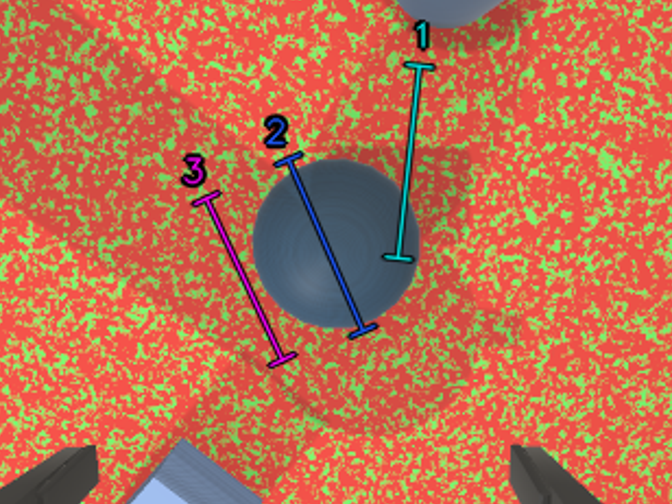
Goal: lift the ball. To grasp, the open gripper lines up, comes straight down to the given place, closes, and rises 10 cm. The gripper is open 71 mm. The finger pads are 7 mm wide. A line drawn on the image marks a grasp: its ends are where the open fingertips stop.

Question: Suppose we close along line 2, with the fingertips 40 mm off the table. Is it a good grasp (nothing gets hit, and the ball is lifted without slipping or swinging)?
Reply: Yes
